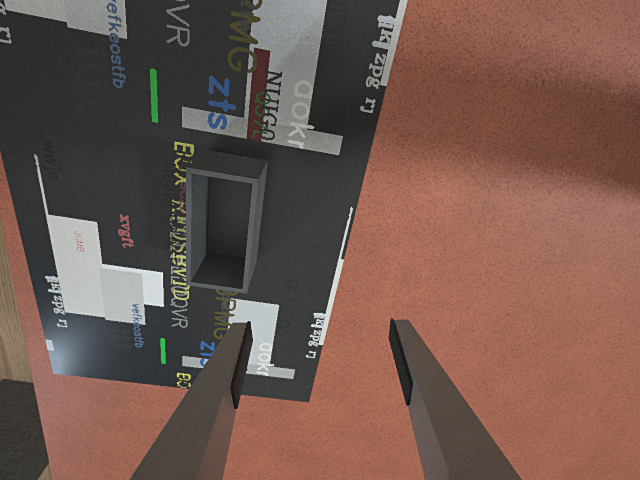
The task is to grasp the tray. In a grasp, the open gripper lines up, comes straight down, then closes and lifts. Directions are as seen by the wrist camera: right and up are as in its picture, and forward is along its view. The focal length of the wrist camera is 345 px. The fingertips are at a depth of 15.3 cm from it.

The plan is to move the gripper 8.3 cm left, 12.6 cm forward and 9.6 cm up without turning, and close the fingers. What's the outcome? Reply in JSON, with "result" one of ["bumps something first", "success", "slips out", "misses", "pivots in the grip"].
{"result": "bumps something first"}

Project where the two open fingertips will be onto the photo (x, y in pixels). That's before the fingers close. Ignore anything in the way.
(180, 171) and (255, 170)

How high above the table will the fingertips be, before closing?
3.0 cm

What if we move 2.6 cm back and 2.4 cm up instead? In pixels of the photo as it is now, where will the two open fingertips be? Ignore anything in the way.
(238, 283) and (403, 280)

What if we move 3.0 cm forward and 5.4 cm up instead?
(263, 214) and (378, 212)

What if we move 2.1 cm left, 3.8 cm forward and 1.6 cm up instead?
(227, 283) and (337, 281)

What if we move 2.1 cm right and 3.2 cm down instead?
(300, 402) and (437, 399)

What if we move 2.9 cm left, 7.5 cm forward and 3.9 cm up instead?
(231, 242) and (323, 240)

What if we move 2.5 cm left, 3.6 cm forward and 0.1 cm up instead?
(219, 311) and (330, 309)

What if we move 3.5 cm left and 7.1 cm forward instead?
(219, 302) and (313, 300)

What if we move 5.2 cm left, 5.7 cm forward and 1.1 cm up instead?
(185, 288) and (285, 286)
